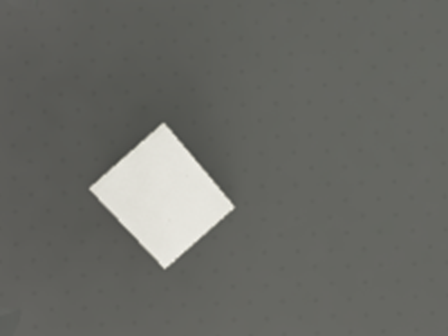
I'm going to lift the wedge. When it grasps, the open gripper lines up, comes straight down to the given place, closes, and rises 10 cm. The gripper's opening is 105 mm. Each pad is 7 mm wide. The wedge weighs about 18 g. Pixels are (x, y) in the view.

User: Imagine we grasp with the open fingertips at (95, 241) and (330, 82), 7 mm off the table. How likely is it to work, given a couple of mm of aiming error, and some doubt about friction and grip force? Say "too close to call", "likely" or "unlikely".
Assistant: likely
